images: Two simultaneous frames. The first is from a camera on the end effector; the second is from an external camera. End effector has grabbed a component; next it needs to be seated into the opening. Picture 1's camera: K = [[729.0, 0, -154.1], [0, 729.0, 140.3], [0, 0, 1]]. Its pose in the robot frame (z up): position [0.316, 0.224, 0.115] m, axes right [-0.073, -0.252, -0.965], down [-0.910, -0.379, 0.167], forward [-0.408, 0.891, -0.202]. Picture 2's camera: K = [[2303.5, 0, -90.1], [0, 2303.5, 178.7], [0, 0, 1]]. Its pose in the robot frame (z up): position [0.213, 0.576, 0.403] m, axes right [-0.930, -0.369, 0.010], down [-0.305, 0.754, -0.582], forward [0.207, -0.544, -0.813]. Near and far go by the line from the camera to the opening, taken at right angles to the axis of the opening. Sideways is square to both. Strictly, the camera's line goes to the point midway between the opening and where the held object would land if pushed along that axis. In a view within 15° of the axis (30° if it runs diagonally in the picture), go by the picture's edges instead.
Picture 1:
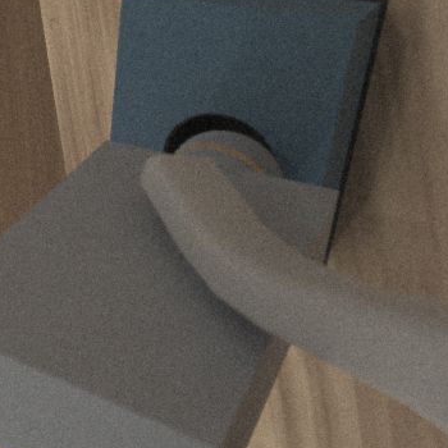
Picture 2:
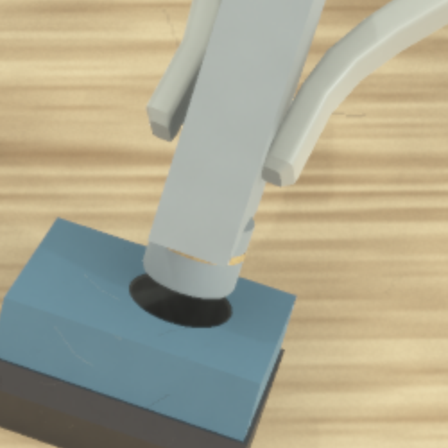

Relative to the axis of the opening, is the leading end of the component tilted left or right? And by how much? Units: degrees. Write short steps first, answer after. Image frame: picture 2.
Leading end at (187, 277)
50 mm back along its center line: (261, 43)
If it were straight, that would be at (251, 49)
The difference has a component of 8.1 px right
At about 5.35 px/mm, that's 8.1 / 5.35 = 1.5 mm
Its back end leans asin(1.5 / 50) = 2° that way, so its leading end points left
=> left, 2 deg
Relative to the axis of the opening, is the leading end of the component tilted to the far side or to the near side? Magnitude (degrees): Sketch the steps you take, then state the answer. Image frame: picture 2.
If it were straight, the component would be seen about 63° from end-on
It's seen about 69° from end-on
Its back end leans 69 - 63 = 6° to the far side, so its leading end points to the near side
=> near side, 6 deg
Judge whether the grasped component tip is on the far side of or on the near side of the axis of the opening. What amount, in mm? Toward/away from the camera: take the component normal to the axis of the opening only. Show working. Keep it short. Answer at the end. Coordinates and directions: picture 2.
Picture 2: leading end at (187, 277), opening at (180, 299)
Picture 1: leading end at (226, 176), opening at (217, 165)
Let g be the gap along the axis, d the offset away from picture 2's camera, and s the offset to the right in picture 2
s ≈ 0.1 mm
In picture 2 it looks 4.6 mm out along the axis: 0.88 g + 0.47 d = 4.6
In picture 1 it looks 0.2 mm out along the axis: 0.51 g - 0.55 d + 0.66 s = 0.2
Solving: g = 3.6 mm, d = 3.1 mm
=> far side, 3.1 mm
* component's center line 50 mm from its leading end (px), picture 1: (118, 323)
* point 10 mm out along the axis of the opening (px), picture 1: (194, 185)
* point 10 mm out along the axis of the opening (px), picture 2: (192, 255)
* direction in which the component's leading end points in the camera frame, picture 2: [-0.24, 0.90, 0.36]
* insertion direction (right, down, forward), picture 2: [-0.19, 0.87, 0.45]
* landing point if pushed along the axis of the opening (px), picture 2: (183, 292)
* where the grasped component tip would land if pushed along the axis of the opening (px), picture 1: (234, 169)
